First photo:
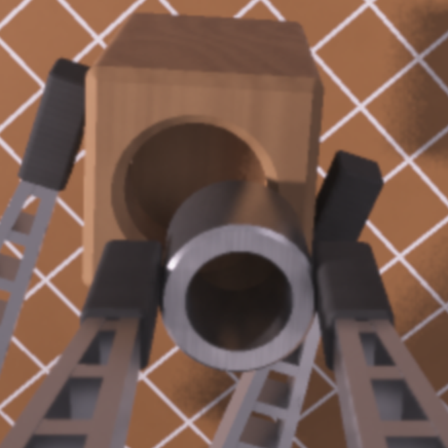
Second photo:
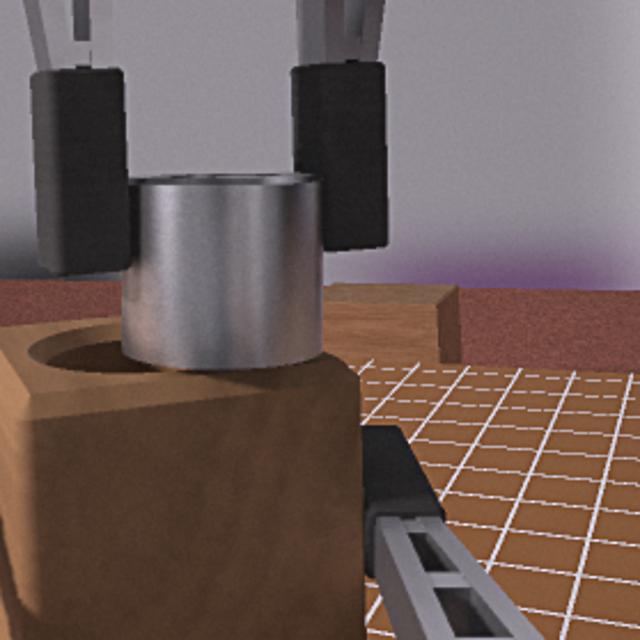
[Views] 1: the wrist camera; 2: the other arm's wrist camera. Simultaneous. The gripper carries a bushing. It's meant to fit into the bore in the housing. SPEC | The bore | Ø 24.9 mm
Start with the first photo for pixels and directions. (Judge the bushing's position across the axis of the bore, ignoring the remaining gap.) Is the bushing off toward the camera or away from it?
away

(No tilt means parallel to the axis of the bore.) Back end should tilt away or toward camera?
away

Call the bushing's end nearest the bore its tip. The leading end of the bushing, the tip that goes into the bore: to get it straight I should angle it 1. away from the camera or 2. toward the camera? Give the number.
2

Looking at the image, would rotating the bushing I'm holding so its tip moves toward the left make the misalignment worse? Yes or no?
Yes

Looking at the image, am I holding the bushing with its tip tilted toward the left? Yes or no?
Yes

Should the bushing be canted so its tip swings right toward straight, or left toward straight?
Right

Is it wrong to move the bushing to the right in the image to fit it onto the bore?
Yes

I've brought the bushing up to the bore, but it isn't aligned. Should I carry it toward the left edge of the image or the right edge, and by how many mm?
The left edge, 8 mm

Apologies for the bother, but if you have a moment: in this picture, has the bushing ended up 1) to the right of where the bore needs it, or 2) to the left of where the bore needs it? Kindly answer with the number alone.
1
